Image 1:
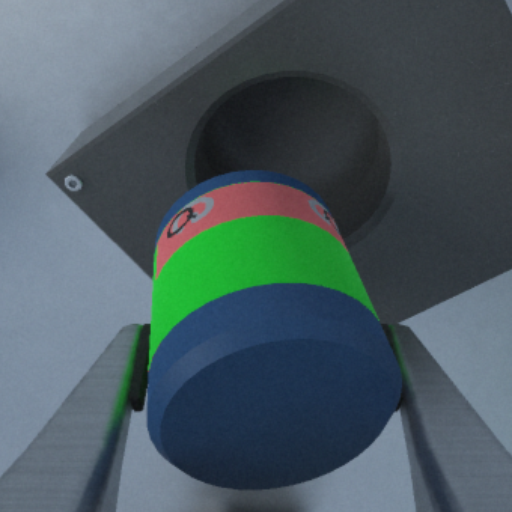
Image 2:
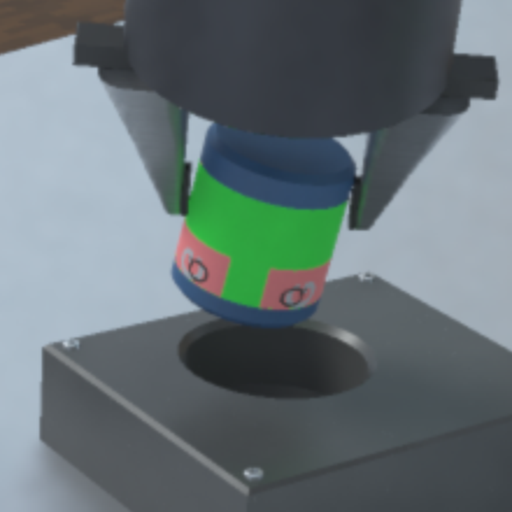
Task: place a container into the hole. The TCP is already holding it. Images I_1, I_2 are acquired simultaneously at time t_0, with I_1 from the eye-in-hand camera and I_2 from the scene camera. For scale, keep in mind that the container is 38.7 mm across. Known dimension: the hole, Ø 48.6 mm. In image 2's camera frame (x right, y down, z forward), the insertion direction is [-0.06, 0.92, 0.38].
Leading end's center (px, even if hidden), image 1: [246, 242]
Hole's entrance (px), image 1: [292, 175]
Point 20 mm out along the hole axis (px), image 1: [294, 220]
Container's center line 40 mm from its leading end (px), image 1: [276, 404]
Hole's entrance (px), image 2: [277, 355]
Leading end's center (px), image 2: [242, 294]
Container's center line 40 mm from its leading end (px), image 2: [280, 154]
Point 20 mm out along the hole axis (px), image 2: [282, 285]
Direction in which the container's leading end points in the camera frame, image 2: [-0.23, 0.88, 0.42]
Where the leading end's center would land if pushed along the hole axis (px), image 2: [238, 363]
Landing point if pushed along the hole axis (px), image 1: [250, 197]
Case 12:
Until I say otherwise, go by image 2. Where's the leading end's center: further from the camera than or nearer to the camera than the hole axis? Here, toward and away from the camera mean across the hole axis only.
Nearer
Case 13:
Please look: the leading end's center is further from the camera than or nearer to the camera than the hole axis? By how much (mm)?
Nearer, 6.7 mm
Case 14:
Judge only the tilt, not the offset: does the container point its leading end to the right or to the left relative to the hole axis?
Left
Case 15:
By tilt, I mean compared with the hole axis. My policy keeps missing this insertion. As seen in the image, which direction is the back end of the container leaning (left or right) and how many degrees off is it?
Right, 10 degrees
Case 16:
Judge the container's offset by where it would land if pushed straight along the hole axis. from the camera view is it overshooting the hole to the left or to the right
to the left
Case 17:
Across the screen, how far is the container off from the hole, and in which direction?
10.0 mm to the left
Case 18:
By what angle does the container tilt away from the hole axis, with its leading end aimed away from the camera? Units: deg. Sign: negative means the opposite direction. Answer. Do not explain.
3
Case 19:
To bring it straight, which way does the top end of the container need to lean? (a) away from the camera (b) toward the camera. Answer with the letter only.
a
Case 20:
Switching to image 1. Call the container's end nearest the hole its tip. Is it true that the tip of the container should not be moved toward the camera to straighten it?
Yes
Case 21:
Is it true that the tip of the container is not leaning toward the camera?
No
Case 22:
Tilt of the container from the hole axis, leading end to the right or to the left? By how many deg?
Left, 10°
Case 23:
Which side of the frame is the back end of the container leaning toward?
Right
